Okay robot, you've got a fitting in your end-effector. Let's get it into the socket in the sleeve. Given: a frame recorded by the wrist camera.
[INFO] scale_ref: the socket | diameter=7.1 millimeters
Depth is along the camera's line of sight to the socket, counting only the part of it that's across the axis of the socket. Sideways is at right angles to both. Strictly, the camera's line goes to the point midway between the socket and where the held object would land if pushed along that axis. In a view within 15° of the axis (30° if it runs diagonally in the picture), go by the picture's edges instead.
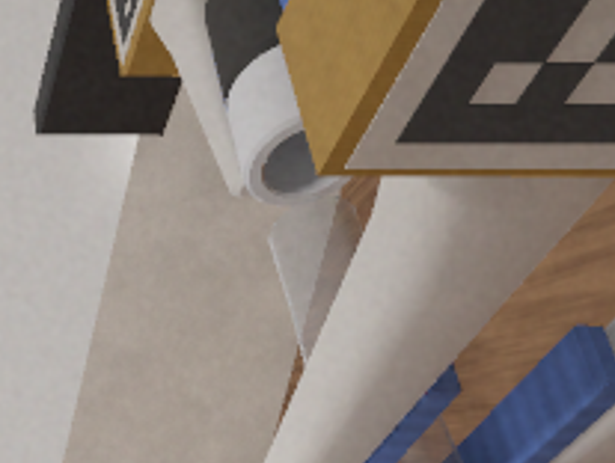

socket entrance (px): (308, 162)
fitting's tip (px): (311, 225)
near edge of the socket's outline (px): (300, 133)
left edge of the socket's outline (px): (264, 180)
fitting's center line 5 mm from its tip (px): (326, 269)
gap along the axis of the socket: 6.3 mm
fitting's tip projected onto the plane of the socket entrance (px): (296, 173)

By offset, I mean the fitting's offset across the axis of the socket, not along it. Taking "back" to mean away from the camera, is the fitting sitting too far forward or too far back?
too far back
